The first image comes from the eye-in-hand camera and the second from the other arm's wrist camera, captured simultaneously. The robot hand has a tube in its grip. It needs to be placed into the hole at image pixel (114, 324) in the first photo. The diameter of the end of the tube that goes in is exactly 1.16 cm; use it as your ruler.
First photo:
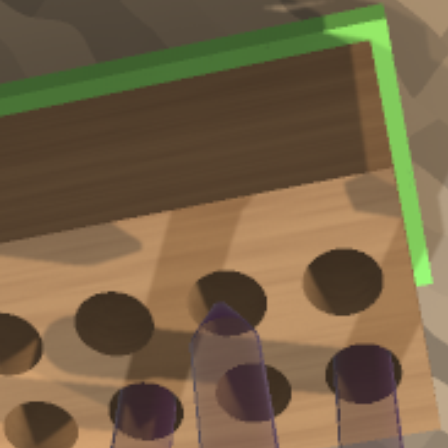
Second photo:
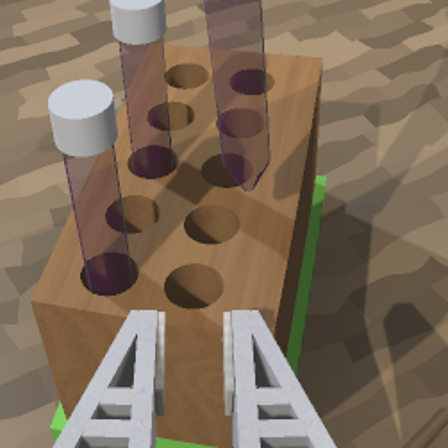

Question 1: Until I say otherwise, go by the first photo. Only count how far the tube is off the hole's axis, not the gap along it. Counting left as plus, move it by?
18.5 mm
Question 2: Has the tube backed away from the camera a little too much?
No
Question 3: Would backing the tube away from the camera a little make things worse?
No
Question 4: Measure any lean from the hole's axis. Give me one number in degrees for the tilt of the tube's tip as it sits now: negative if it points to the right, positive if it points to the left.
+7°
